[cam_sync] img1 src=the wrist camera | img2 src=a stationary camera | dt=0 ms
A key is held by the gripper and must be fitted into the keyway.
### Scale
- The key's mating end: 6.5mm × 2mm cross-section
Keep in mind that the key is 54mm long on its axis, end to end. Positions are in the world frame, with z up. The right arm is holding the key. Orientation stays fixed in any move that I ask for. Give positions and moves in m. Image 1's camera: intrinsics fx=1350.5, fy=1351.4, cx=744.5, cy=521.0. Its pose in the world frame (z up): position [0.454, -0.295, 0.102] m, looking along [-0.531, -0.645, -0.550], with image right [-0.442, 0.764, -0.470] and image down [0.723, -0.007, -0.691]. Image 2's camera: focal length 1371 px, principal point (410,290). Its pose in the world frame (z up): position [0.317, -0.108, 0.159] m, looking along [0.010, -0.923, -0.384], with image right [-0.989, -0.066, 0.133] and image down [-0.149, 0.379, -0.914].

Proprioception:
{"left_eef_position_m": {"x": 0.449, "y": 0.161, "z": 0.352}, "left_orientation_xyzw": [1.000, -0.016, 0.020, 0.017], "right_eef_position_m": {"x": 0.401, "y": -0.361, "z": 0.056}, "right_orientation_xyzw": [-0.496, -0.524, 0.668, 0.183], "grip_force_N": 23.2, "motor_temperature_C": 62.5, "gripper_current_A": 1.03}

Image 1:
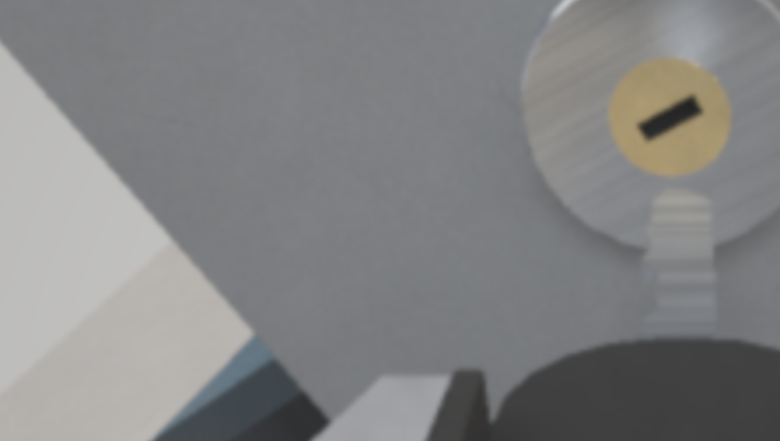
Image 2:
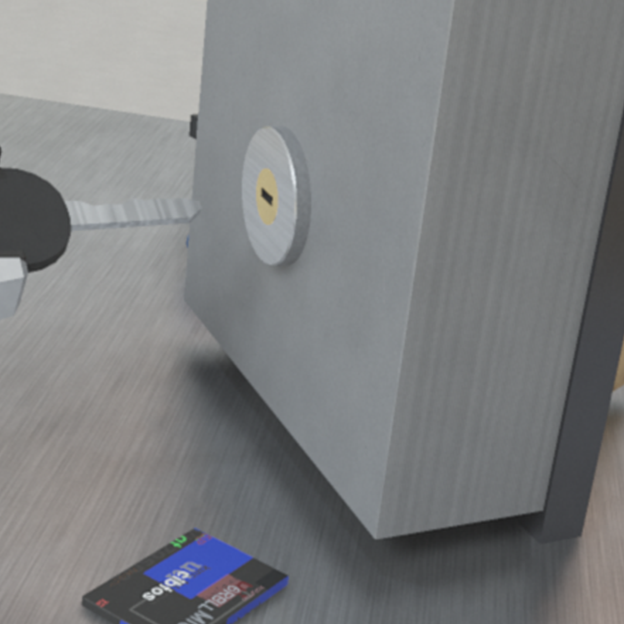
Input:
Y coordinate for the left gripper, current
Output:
0.161

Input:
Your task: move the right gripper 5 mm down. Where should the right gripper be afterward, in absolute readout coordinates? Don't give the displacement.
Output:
{"x": 0.401, "y": -0.361, "z": 0.051}
